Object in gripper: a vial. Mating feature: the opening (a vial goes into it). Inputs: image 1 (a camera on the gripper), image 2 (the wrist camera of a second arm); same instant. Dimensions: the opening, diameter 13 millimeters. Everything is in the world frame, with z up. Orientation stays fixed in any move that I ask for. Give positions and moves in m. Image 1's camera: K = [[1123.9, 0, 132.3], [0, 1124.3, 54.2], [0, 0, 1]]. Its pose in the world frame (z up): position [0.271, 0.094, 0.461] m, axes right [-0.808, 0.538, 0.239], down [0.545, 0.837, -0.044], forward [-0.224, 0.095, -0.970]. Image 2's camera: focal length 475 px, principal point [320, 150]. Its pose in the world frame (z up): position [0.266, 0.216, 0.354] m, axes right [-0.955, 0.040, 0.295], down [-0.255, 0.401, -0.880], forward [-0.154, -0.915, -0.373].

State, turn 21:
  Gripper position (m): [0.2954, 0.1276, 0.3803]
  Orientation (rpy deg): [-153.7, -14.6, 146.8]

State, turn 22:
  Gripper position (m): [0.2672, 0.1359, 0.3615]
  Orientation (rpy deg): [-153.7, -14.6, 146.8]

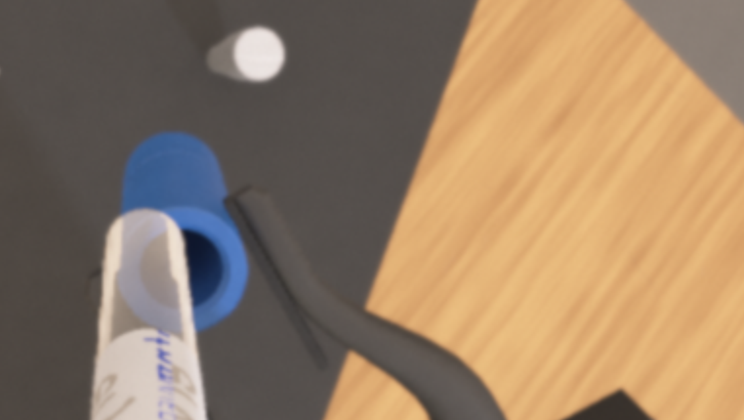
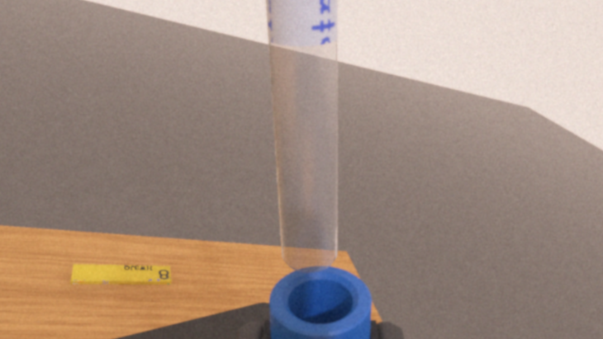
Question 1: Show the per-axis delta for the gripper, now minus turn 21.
[-0.0282, 0.0083, -0.0188]

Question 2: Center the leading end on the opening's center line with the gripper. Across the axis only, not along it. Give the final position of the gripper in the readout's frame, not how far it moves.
[0.2654, 0.1435, 0.3621]
